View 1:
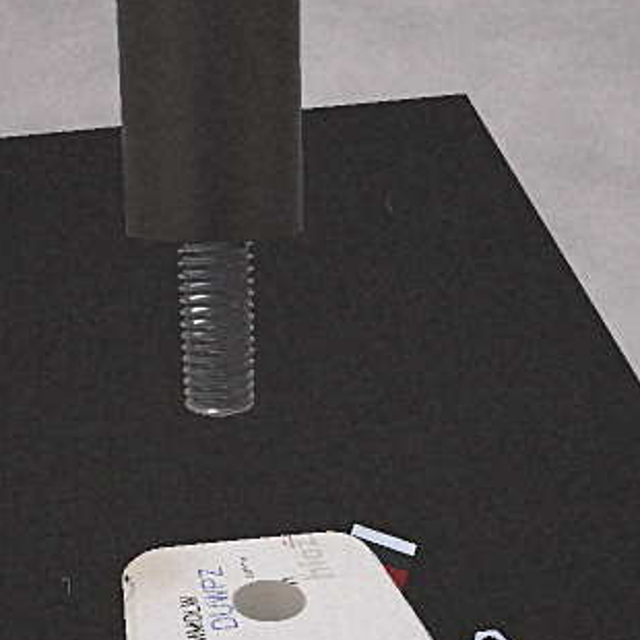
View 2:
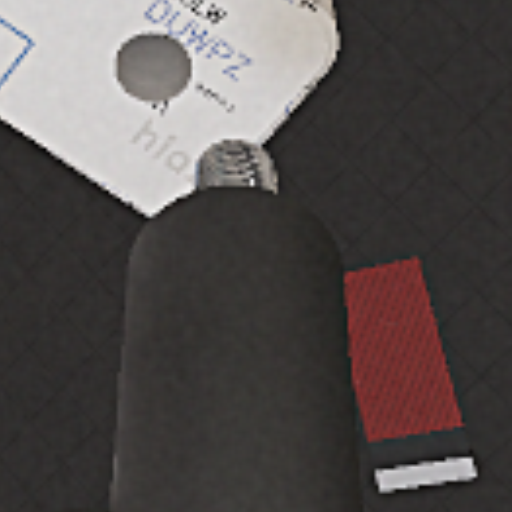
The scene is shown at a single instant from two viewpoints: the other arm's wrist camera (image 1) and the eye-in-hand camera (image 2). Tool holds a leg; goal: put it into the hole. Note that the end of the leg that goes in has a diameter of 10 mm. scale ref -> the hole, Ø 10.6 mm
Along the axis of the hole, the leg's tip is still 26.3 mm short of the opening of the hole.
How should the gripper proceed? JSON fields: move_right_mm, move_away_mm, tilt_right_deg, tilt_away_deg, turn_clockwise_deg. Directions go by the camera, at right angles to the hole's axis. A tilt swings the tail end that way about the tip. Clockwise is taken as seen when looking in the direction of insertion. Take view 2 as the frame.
{"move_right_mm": -11.2, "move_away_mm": -1.6, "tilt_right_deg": 0, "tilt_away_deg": 0, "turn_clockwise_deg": 0}

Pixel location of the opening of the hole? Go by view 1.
(269, 599)

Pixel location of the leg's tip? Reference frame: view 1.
(219, 404)

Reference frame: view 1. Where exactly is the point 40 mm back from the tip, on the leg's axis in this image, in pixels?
(210, 88)

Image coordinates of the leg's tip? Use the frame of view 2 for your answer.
(234, 174)

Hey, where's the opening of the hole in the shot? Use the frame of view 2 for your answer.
(153, 67)

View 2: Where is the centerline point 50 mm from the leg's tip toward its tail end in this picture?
(235, 440)

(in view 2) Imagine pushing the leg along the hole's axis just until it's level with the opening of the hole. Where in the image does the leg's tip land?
(234, 83)

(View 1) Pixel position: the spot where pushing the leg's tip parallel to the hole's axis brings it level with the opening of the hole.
(223, 566)

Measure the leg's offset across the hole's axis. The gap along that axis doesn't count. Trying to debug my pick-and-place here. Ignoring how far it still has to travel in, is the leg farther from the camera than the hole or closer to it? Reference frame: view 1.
Farther

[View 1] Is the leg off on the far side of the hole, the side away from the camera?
Yes
